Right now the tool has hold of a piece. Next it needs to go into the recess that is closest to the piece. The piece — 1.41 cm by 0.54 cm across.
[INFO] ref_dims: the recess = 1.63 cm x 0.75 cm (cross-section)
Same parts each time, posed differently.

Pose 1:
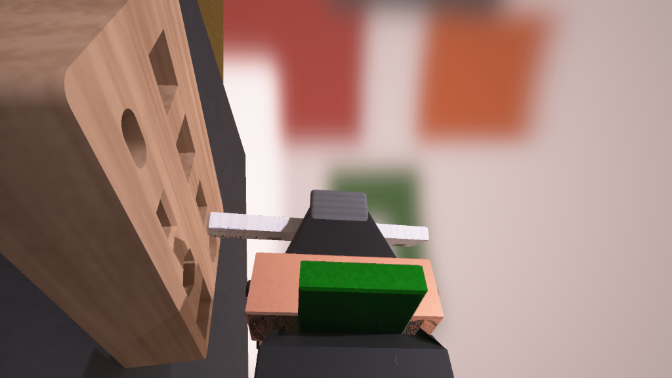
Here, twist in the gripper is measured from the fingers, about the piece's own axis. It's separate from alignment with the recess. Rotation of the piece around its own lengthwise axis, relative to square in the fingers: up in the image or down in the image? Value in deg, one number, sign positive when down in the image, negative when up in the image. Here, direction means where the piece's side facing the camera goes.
24
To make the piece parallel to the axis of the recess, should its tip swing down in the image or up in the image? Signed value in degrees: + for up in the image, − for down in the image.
-7
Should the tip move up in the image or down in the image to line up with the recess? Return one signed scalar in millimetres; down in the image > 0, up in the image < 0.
-2
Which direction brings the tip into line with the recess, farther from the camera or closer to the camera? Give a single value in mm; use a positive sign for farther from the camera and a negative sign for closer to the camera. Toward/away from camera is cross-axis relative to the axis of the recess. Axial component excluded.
-1
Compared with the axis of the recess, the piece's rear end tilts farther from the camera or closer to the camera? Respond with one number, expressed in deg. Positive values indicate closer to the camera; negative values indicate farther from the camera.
-8
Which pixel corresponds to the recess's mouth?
(167, 219)
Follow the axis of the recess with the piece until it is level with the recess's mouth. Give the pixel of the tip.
(168, 226)
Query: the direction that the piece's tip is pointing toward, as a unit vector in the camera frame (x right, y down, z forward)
[-0.95, -0.09, -0.29]

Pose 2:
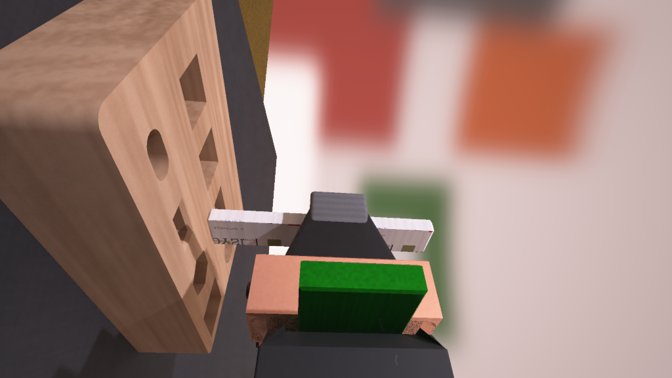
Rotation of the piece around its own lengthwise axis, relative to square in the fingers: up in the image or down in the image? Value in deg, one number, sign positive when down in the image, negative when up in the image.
0
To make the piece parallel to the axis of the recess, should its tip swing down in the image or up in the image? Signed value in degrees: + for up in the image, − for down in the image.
0
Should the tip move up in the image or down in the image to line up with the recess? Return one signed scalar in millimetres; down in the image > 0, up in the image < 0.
0
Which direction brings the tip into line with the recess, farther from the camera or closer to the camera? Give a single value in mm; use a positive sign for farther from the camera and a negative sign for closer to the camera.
0
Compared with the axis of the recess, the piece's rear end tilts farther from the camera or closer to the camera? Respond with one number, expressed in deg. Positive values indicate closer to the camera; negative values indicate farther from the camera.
0
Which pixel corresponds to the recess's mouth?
(183, 225)
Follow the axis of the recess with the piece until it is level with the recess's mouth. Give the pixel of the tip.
(183, 225)
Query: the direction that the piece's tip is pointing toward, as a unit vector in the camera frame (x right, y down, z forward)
[-1.00, -0.06, -0.08]

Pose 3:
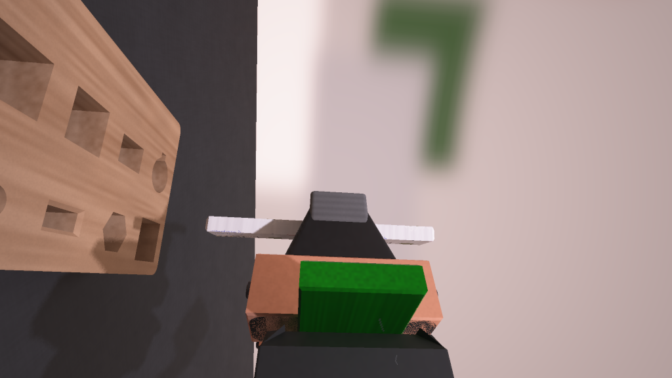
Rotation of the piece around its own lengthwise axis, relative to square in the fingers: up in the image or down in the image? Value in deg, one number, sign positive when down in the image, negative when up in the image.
29
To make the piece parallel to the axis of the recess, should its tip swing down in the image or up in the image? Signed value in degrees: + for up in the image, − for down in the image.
0
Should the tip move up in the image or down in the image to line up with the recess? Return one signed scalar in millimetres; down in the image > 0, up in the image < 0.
0
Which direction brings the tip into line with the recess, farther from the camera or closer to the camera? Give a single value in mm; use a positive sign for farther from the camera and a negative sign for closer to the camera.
0
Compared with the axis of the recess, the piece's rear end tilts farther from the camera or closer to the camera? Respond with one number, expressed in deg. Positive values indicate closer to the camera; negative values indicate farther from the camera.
0
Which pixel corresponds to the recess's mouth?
(65, 219)
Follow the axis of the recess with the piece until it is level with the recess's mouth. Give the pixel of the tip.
(64, 219)
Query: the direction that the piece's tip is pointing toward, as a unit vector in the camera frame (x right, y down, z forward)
[-0.99, -0.06, -0.08]
